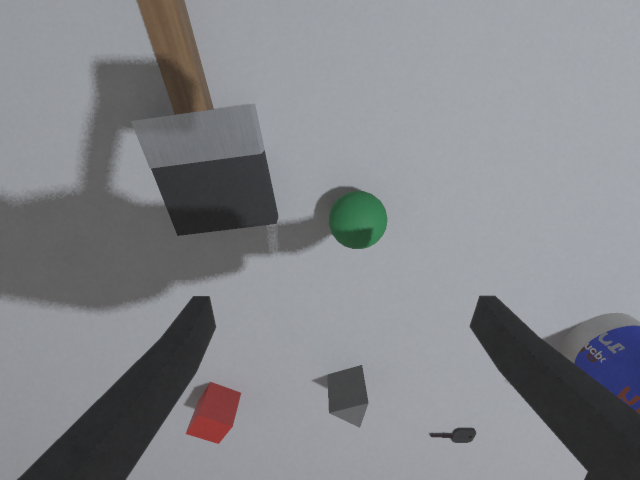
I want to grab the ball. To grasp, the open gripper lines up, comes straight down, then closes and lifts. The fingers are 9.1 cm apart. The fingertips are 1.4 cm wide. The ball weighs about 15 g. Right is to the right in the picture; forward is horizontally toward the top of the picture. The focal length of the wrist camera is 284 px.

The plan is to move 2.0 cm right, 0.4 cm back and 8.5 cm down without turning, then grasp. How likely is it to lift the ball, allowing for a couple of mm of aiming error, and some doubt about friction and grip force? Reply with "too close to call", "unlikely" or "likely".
likely
